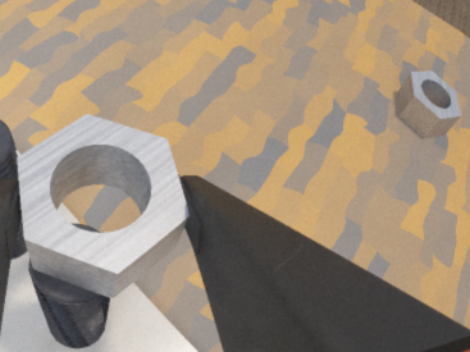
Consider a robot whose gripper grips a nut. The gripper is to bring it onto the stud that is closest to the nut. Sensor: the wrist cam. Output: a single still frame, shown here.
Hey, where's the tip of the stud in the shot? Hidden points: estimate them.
(72, 260)
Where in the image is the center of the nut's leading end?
(98, 222)
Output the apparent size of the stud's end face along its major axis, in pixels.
82 px
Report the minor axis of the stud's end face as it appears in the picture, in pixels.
75 px
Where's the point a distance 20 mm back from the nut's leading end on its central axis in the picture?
(100, 186)
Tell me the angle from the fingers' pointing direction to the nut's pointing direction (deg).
55°
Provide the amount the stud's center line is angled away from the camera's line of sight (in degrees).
20°
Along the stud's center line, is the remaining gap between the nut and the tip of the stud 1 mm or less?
yes
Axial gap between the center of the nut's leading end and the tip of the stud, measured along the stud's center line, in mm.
0.1 mm
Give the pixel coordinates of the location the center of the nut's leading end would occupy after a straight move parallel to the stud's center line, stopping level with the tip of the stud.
(98, 222)
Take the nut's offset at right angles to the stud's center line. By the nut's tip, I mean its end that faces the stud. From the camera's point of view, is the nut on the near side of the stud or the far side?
The far side.
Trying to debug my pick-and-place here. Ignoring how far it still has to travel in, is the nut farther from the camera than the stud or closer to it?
Farther
